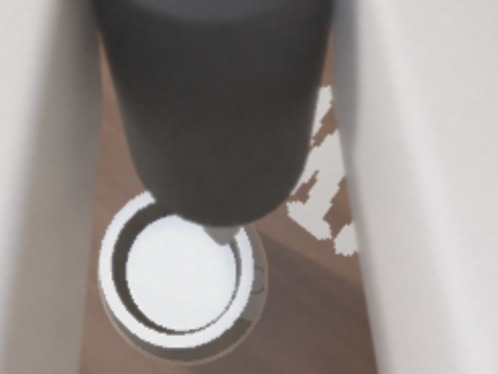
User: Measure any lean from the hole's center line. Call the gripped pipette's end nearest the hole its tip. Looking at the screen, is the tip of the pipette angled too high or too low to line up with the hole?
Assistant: Too low
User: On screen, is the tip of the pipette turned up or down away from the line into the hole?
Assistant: down
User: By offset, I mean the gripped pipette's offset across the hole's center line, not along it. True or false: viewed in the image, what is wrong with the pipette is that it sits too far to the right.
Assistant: True
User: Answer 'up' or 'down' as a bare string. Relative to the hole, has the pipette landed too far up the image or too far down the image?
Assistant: up
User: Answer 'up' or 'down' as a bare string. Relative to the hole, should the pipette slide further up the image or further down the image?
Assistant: down
